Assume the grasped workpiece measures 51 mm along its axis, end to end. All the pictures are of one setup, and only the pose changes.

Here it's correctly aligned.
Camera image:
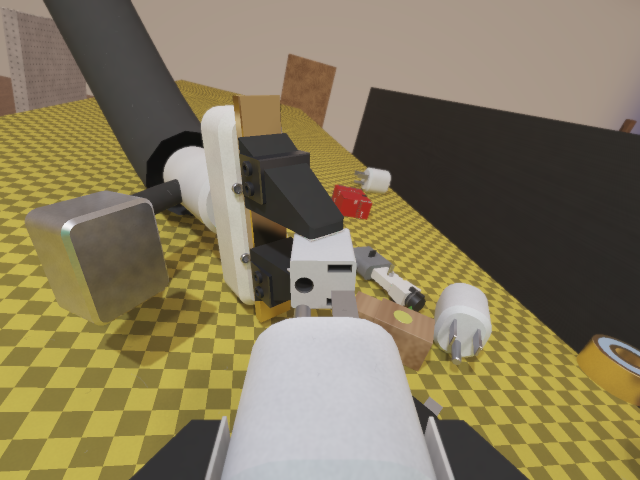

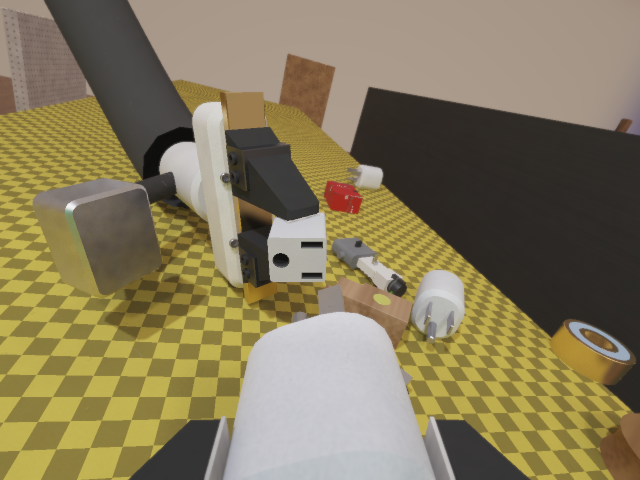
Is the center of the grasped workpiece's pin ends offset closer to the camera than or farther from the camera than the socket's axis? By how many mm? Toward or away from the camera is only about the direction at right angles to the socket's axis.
Farther, 0.6 mm
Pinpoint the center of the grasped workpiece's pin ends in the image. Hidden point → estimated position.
(319, 311)
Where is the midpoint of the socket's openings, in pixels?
(297, 260)
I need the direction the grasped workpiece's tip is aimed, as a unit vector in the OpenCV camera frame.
[-0.03, -0.44, 0.90]

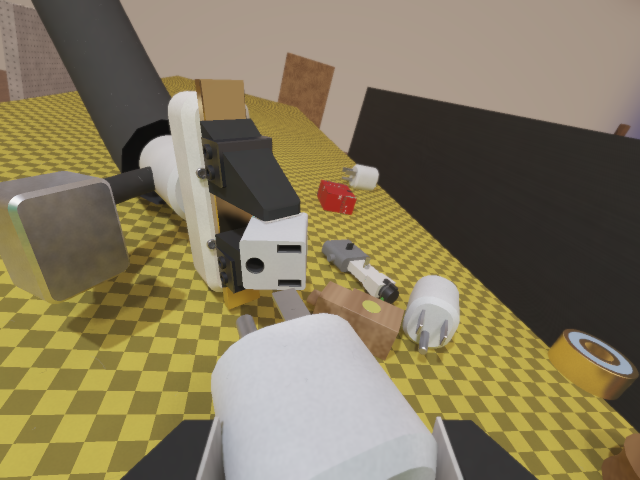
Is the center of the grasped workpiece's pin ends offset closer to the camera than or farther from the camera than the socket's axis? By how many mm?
Farther, 4.1 mm
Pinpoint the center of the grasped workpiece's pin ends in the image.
(265, 315)
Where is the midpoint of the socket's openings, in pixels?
(273, 266)
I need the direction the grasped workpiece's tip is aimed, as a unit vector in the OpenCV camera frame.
[-0.40, -0.43, 0.81]

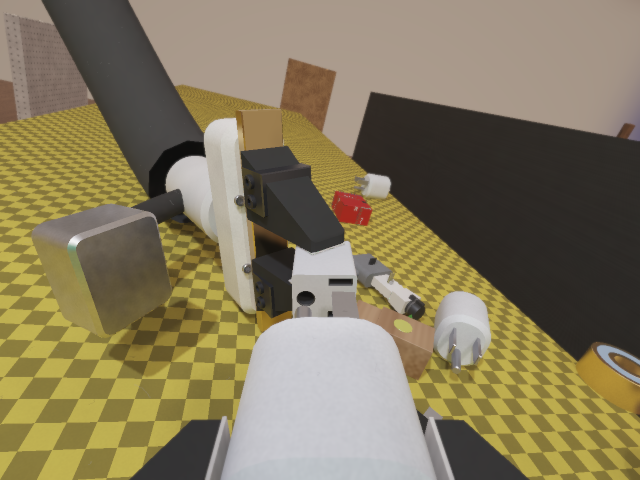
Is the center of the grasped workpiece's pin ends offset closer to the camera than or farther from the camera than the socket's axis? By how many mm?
Closer, 4.2 mm
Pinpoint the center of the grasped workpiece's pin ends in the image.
(324, 311)
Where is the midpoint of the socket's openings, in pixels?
(324, 298)
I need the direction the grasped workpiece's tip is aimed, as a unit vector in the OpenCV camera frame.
[0.00, -0.43, 0.90]

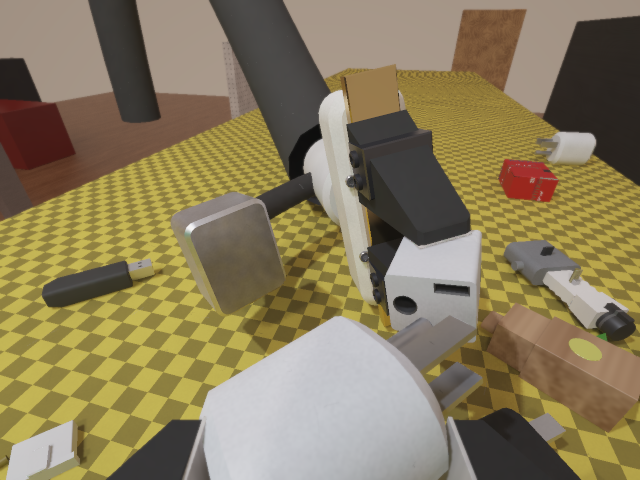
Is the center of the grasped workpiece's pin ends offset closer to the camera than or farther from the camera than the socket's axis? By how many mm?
Farther, 0.4 mm
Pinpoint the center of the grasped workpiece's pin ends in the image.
(447, 336)
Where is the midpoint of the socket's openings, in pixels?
(429, 308)
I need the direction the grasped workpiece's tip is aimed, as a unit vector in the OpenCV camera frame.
[0.84, -0.40, 0.36]

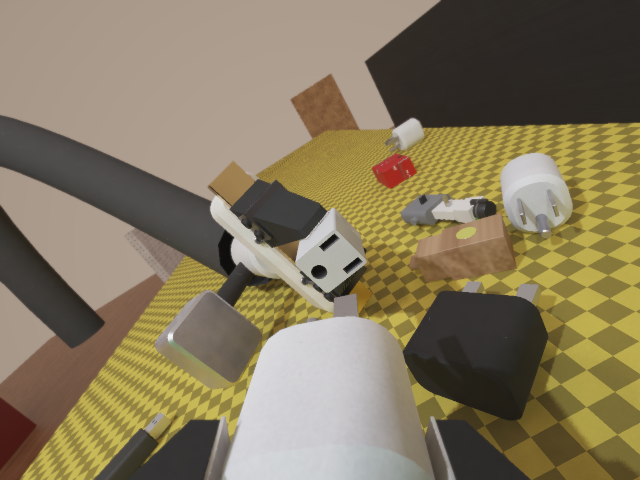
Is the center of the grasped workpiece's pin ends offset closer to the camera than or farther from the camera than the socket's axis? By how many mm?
Farther, 2.2 mm
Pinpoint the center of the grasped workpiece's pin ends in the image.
(333, 319)
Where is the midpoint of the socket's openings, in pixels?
(330, 262)
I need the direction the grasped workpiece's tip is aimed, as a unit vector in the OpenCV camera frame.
[0.06, -0.37, 0.93]
